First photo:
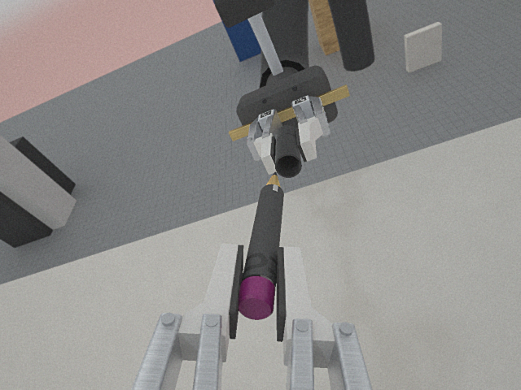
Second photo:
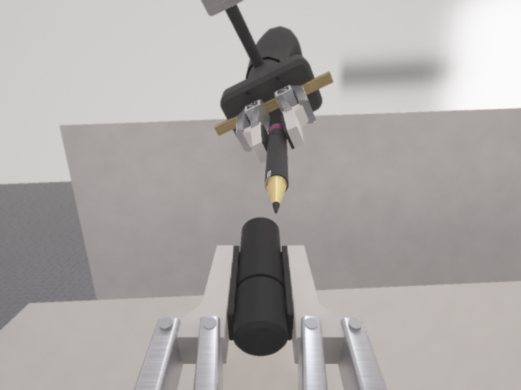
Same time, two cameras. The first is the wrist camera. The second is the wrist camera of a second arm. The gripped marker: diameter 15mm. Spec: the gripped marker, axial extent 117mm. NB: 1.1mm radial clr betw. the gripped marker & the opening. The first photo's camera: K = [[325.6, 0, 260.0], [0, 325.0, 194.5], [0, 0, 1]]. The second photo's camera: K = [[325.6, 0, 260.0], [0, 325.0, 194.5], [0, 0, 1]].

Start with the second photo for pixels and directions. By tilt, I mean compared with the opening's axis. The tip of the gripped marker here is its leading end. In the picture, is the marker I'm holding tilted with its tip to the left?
Yes
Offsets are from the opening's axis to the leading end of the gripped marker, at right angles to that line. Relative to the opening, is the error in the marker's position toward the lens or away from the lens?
Toward the lens
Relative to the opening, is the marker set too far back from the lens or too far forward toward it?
Too far forward toward the lens, 4.0 mm.
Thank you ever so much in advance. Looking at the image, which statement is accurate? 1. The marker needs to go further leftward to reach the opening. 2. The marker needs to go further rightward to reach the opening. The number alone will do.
1
